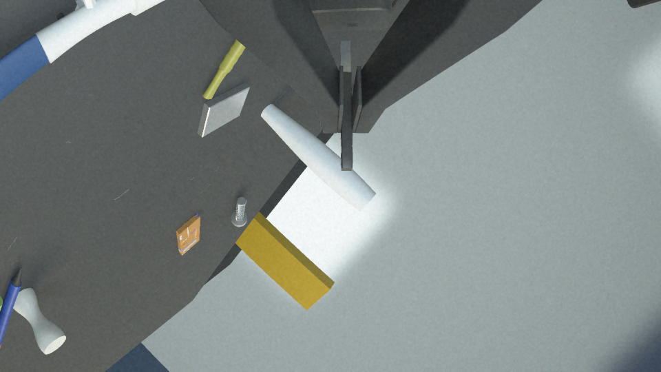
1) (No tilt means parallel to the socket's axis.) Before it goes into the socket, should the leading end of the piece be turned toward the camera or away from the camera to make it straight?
toward
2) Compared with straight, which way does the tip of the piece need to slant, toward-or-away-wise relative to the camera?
Toward the camera
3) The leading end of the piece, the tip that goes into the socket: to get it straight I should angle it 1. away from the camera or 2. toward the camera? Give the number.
2
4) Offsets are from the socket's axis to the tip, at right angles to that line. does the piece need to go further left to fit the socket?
no
